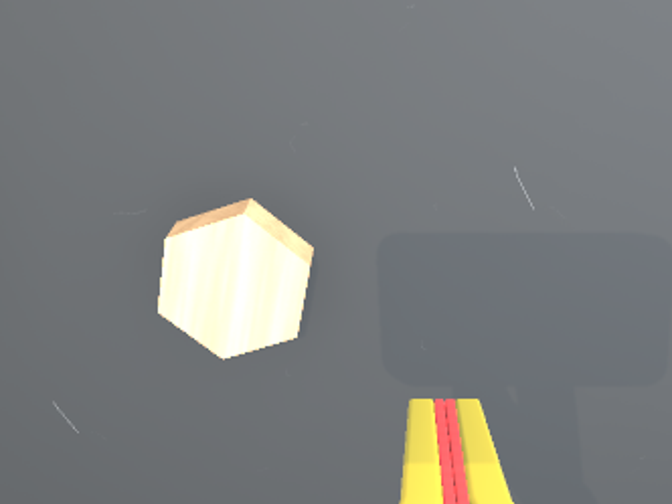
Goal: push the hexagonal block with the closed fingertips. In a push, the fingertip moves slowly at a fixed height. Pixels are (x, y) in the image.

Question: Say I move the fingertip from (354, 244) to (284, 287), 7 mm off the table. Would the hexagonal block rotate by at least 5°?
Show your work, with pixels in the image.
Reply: In the image, it goes mostly left.
The center of mass is at (236, 279).
The push's line passes below the center of mass.
Pushing left, below the center of mass, turns it clockwise.
Answer: Yes.
